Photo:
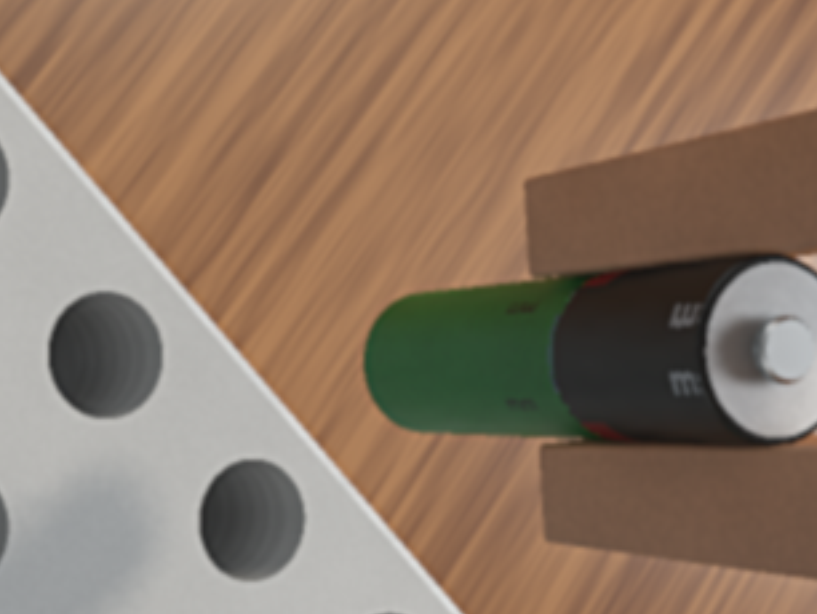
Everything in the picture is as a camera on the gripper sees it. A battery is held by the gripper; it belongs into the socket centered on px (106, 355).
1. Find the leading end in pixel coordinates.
[423, 362]
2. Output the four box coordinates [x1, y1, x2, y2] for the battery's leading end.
[361, 292, 483, 432]
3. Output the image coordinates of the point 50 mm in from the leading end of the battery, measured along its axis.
[777, 350]
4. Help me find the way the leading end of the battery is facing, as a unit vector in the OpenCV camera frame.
[-0.34, -0.01, 0.94]
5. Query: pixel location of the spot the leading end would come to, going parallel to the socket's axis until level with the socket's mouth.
[254, 370]
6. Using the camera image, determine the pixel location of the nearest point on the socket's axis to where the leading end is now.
[256, 344]
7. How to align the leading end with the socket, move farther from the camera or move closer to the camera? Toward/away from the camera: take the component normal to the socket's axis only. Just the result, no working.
Closer
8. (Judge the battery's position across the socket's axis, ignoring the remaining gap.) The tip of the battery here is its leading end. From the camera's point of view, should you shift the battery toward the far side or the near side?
The near side
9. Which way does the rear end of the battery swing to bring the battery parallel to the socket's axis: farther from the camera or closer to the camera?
Farther
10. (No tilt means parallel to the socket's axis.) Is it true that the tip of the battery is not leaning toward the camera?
Yes
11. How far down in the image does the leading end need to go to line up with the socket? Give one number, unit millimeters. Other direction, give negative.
-2.7
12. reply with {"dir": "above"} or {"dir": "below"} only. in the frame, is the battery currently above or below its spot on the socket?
{"dir": "below"}
